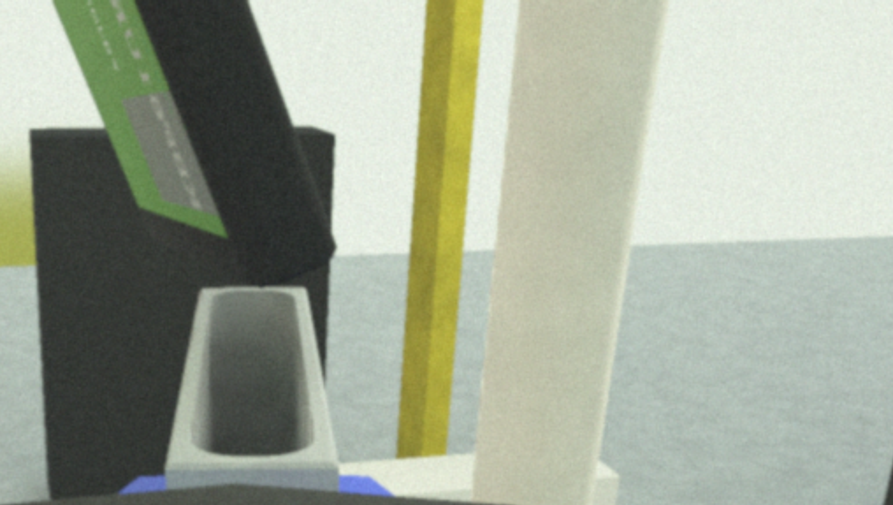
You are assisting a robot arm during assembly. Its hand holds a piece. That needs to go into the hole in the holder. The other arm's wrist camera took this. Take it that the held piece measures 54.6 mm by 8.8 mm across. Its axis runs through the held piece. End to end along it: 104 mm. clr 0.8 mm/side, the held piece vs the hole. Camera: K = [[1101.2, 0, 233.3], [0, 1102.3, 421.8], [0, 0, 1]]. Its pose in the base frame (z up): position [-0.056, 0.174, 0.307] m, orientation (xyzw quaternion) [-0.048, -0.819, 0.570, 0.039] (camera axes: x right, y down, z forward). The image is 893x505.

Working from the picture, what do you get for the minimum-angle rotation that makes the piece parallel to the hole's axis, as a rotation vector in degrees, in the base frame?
[-2, -20, 0]
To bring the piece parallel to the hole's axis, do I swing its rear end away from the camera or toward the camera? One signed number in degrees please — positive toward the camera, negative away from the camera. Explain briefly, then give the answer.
If it were straight, the piece would be seen about 79° from end-on
It's seen about 79° from end-on
Its rear end leans 79 - 79 = 0°
Answer: 0
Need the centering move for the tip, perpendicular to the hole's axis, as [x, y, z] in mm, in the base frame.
[-0.9, 12.3, 0.0]
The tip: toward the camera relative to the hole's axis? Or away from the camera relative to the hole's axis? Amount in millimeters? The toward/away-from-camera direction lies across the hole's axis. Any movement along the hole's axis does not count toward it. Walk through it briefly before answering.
Tip at (228, 245), hole at (252, 354)
Gap along the axis ≈ 8.9 mm
Pushed straight in, it lands at (229, 323)
Its miss has a component of 30.8 px away from the camera
Scale that way ≈ 2.55 px/mm
Offset = 30.8 / 2.55 = 12.1 mm
Answer: 12.1 mm away
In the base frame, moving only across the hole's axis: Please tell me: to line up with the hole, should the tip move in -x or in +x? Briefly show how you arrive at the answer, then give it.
Move right ≈ 2.4 mm, along [-0.99, 0.13, 0.02]
Move away from the camera ≈ -12.1 mm, along [-0.13, -0.99, 0.00]
x: 2.4 × -0.99 + -12.1 × -0.13 = -0.8 mm
Answer: -x
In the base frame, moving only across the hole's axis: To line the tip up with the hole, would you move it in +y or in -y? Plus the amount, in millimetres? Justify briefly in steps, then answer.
Move right ≈ 2.4 mm, along [-0.99, 0.13, 0.02]
Move away from the camera ≈ -12.1 mm, along [-0.13, -0.99, 0.00]
y: 2.4 × 0.13 + -12.1 × -0.99 = 12.3 mm
Answer: 12.3 mm +y
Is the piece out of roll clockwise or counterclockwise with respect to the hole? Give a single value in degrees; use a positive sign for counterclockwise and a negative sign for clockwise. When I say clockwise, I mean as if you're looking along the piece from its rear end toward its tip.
17
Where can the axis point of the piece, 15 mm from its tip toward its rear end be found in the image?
(177, 115)
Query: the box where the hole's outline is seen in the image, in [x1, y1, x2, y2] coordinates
[190, 290, 314, 456]
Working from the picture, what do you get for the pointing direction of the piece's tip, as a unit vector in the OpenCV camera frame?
[0.36, 0.87, 0.33]
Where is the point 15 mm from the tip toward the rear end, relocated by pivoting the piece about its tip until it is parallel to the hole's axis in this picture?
(226, 104)
